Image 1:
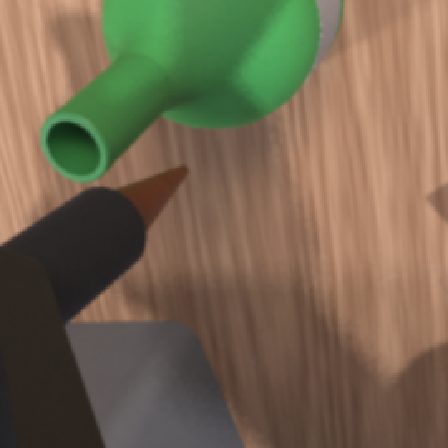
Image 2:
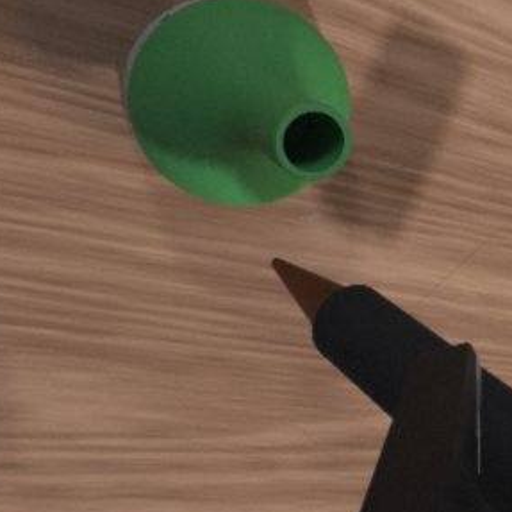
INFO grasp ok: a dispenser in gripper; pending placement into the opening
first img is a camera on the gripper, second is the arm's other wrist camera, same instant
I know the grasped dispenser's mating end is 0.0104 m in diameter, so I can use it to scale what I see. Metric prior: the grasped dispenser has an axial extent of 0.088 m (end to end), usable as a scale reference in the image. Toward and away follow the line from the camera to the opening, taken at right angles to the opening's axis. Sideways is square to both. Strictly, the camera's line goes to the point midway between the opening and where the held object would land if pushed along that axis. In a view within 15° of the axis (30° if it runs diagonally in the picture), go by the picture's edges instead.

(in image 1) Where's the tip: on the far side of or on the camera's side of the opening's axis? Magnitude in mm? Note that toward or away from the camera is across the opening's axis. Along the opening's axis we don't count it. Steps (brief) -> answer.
Image 1: tip at [183, 170], opening at [73, 148]
Image 2: tip at [275, 262], opening at [314, 142]
Let g be the gap along the axis, d the offset away from image 1's camera, and s the offset to the right in image 1
s ≈ 17.9 mm
In image 1 it looks -12.1 mm out along the axis: 0.68 g + 0.73 d - 0.05 s = -12.1
In image 2 it looks 5.5 mm out along the axis: 0.3 g - 0.81 d - 0.51 s = 5.5
Solving: g = 2.1 mm, d = -17.3 mm
=> 17.3 mm to the camera's side
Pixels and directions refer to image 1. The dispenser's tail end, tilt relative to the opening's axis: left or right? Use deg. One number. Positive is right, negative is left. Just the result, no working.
-7
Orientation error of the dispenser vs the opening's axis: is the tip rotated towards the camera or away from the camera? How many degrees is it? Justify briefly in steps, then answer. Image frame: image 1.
Tip at [183, 170]
30 mm back along its center line: [106, 228]
If it were straight, that would be at [106, 262]
The difference has a component of 21.8 px towards the camera
At about 4.51 px/mm, that's 21.8 / 4.51 = 4.8 mm
Its tail end leans asin(4.8 / 30) = 9° that way, so its tip points away from the camera
=> 9° away
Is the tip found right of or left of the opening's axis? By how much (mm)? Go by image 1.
17.9 mm right
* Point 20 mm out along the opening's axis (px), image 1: [18, 200]
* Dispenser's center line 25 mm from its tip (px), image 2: [335, 310]
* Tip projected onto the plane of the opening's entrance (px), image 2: [273, 259]
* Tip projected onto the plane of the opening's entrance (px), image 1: [188, 164]
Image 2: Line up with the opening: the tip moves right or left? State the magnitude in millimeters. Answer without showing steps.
9.6 mm right
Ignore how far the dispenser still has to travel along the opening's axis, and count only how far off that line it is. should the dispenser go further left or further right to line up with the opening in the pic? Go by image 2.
further right
